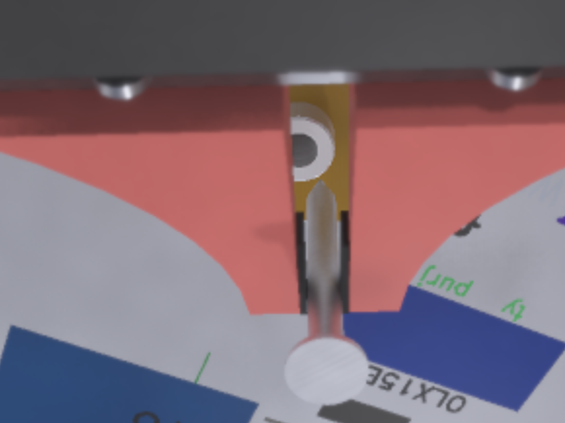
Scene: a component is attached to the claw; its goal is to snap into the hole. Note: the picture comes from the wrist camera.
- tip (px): [320, 181]
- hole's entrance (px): [299, 150]
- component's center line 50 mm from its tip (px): [326, 362]
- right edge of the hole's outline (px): [317, 150]
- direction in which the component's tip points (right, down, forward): [-0.02, -0.57, 0.82]
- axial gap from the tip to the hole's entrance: 12 mm
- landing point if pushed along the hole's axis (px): [319, 150]
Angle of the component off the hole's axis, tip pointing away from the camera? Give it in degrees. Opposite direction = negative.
2
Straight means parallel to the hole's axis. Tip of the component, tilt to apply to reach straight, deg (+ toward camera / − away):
2°
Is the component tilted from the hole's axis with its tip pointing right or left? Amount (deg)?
0 degrees
